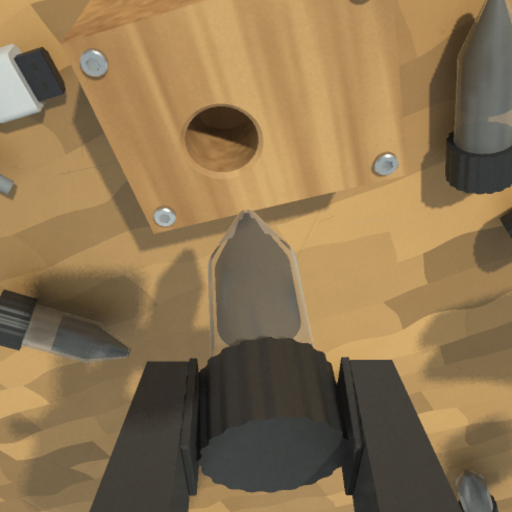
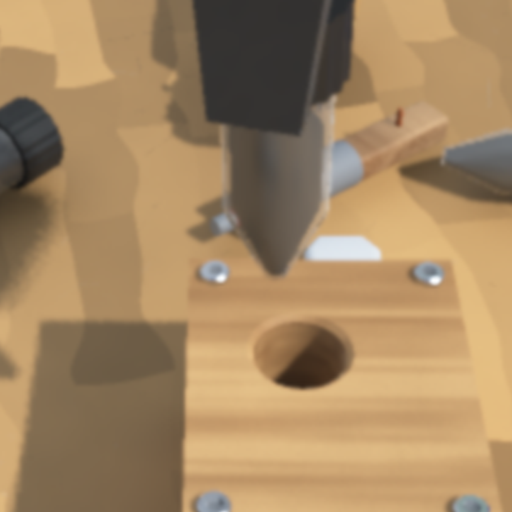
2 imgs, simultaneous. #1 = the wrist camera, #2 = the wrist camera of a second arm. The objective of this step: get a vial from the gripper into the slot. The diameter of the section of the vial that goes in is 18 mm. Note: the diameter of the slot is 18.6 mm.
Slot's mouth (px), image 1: x=221, y=143
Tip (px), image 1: x=246, y=217
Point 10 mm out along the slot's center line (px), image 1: x=221, y=163
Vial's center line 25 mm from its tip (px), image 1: x=256, y=298
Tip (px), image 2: x=275, y=271
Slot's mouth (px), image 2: x=300, y=350
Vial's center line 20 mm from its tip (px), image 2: x=276, y=186
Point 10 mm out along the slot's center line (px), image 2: x=303, y=314
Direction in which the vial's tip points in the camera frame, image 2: [0.07, 0.67, 0.74]
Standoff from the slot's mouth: 24.9 mm
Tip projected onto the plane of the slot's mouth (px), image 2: x=269, y=366
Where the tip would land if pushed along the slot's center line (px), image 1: x=245, y=159
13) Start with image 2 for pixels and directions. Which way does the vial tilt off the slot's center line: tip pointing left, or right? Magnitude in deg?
2.0° right
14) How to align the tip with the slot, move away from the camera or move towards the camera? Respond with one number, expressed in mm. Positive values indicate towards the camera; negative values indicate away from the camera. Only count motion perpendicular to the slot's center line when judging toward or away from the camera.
-4.9
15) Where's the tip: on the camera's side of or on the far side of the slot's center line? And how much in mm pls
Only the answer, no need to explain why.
4.9 mm to the camera's side
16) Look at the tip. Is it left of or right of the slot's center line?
Left
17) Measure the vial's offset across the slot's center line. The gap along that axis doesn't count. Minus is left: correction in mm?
5.8 mm
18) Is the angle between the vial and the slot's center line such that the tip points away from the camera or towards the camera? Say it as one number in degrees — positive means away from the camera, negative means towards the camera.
2.8
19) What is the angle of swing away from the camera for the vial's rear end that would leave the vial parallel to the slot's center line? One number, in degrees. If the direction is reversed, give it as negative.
2.8
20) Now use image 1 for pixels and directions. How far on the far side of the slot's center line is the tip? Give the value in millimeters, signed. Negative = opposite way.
4.8
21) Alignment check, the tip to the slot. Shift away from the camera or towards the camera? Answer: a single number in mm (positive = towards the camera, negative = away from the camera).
4.8
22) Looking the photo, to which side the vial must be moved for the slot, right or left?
Left
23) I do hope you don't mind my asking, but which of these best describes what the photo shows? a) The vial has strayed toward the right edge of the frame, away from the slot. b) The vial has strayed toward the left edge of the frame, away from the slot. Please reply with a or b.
a
